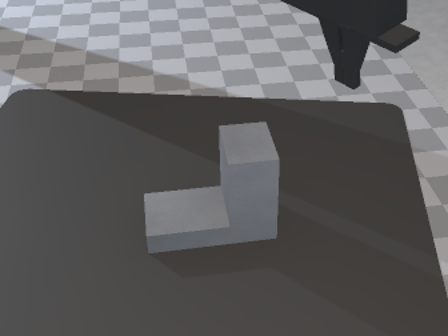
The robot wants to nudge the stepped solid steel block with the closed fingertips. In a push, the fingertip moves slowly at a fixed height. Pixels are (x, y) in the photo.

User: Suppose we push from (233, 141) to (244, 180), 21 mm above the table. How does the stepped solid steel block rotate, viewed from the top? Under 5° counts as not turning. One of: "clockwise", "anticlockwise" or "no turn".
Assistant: clockwise
